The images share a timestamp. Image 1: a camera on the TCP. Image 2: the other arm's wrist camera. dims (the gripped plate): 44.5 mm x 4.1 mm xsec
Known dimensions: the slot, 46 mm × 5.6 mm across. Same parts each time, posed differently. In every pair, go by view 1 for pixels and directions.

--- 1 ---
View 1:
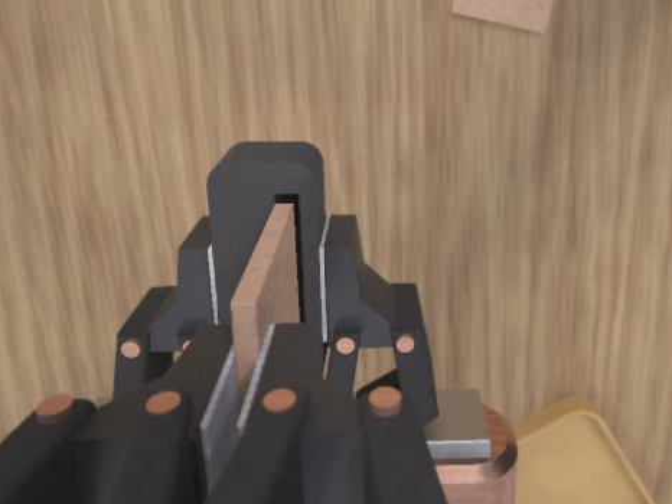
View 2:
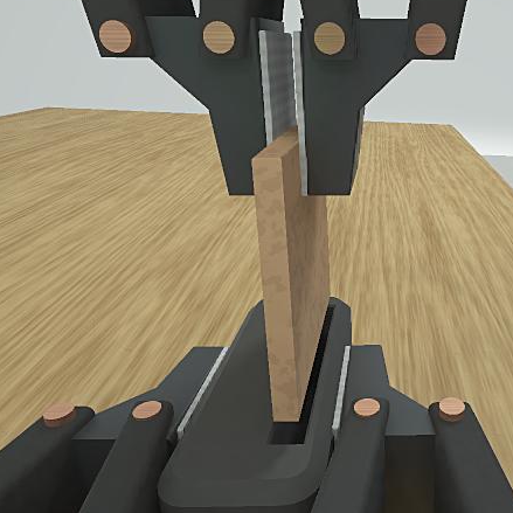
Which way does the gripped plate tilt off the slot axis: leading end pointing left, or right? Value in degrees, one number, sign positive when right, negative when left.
0
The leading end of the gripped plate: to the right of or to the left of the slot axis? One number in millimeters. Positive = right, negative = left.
0.0
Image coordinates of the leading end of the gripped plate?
(289, 289)

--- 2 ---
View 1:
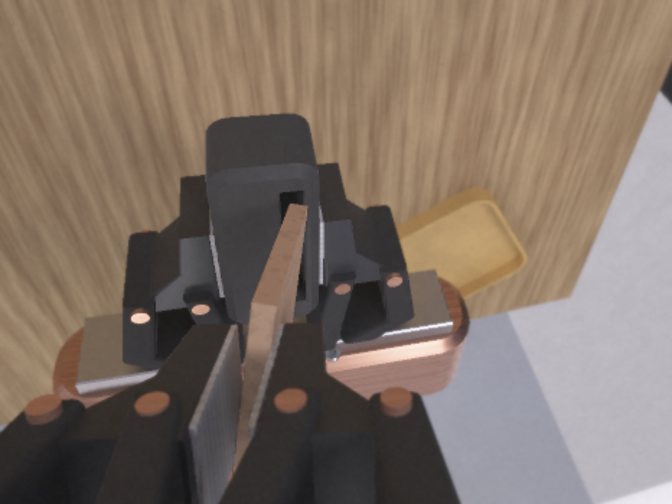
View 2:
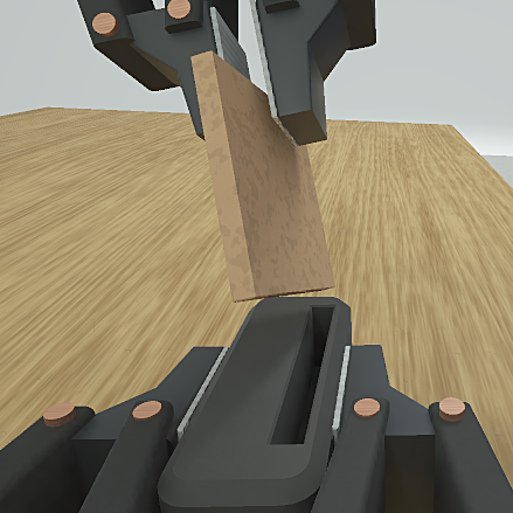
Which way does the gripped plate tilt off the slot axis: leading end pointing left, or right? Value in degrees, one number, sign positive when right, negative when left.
+11
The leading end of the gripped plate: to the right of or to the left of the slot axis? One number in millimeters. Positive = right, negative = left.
-2.6
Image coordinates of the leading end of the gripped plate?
(288, 289)
